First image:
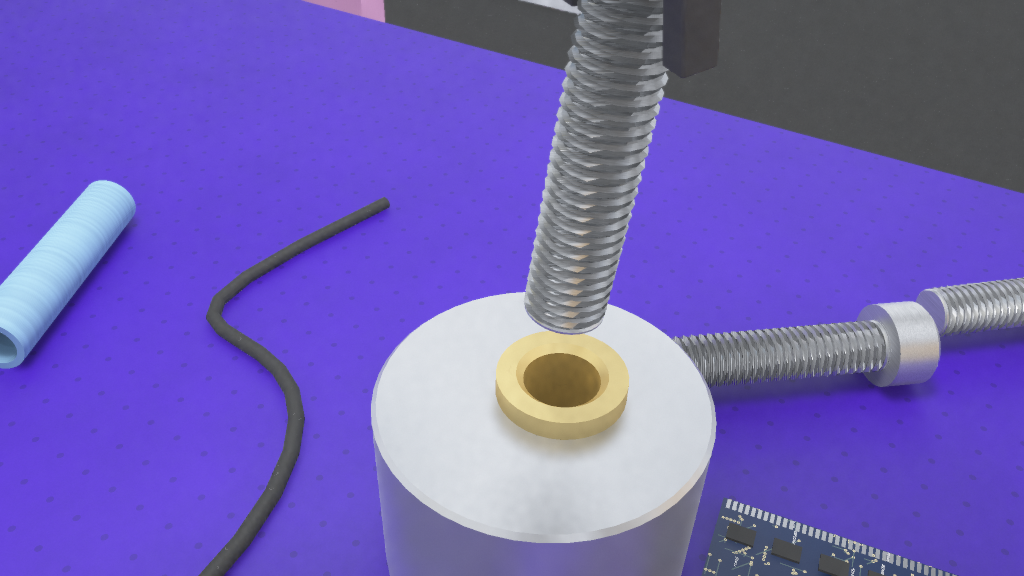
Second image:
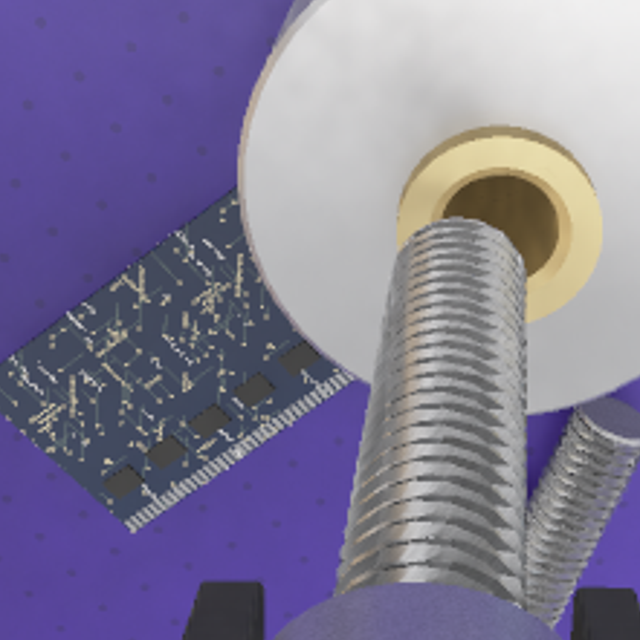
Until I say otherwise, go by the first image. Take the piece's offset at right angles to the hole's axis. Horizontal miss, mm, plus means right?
-1.0 mm
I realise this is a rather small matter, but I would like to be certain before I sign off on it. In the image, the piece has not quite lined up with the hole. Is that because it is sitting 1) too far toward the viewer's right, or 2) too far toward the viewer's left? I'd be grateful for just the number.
2
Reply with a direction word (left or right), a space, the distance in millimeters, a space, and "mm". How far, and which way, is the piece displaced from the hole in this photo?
left 1.0 mm
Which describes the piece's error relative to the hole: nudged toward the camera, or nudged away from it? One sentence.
It's nudged toward the camera.
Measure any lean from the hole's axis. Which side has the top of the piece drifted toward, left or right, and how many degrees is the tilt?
Right, 6°
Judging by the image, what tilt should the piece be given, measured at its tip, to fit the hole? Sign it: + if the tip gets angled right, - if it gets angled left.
6°
